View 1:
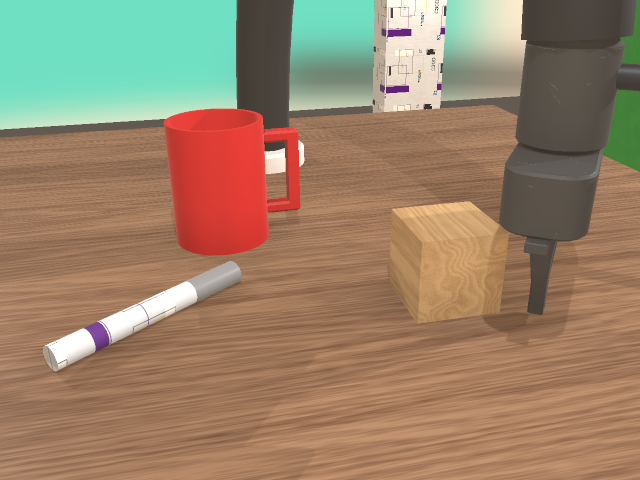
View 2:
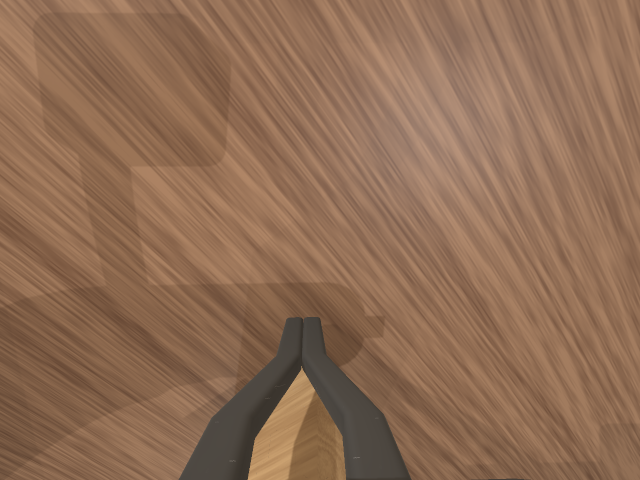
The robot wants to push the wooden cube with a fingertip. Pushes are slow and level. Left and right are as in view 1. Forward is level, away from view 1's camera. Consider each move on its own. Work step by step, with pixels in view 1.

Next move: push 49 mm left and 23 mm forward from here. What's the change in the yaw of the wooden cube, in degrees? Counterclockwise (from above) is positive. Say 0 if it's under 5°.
Center of mass: (444, 259)
Path: (536, 308) to (453, 292)
The line of the push goes through the center of mass.
The fingertip meets that side 37° from head-on, so it slides along it, and the force ends up left of the center of mass.
That turns it clockwise.
Answer: -9

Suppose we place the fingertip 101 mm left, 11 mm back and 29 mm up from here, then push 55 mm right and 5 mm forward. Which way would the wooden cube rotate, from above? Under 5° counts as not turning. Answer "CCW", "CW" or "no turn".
Center of mass: (444, 259)
Path: (382, 278) to (470, 273)
Looking along the push, its line passes 32 mm right of the center of mass.
Pushing on the right turns it counterclockwise.
Answer: CCW

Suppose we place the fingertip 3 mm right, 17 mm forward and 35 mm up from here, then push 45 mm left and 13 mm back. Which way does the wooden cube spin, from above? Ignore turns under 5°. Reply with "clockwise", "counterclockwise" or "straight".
Center of mass: (444, 259)
Path: (539, 248) to (473, 257)
Looking along the push, its line passes 24 mm left of the center of mass.
Pushing on the left turns it clockwise.
Answer: clockwise

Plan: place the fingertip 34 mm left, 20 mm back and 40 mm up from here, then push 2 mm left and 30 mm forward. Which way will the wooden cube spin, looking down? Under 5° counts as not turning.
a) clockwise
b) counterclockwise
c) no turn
Center of mass: (444, 259)
Path: (497, 267) to (481, 246)
Looking along the push, its line passes 18 mm right of the center of mass.
Pushing on the right turns it counterclockwise.
Answer: b

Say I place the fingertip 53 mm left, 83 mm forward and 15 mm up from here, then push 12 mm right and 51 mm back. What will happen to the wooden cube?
Center of mass: (444, 259)
Path: (433, 235) to (463, 266)
Looking along the push, its line passes 15 mm left of the center of mass.
Pushing on the left turns it clockwise.
Answer: It slides, and turns clockwise by about 25° (seen from above).

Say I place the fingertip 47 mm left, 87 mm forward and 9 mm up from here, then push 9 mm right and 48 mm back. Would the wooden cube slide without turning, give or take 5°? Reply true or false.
Center of mass: (444, 259)
Path: (441, 240) to (465, 268)
Looking along the push, its line passes 20 mm left of the center of mass.
Pushing on the left turns it clockwise.
Answer: false
